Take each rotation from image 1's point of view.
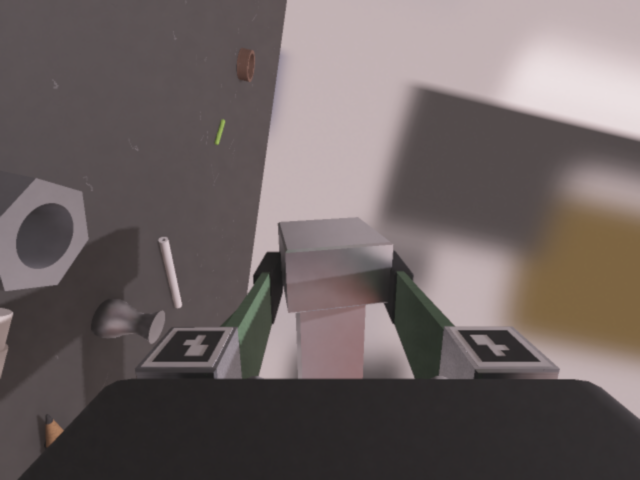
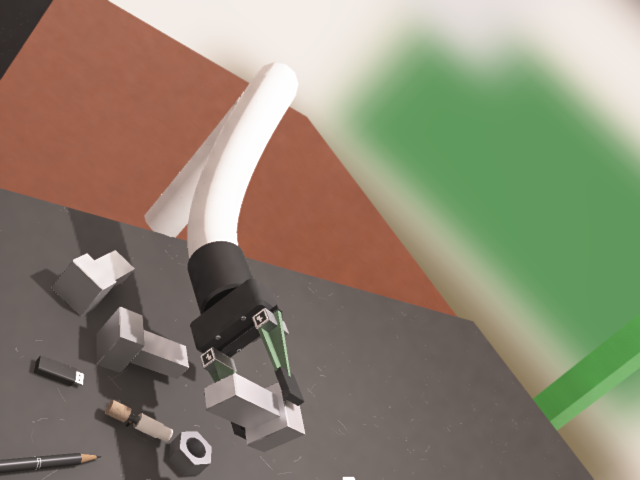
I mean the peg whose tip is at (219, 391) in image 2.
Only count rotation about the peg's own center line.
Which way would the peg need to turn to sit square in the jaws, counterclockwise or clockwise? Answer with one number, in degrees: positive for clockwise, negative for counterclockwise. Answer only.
12
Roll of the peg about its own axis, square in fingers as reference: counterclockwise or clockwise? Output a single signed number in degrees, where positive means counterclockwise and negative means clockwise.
12
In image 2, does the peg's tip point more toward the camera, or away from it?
toward
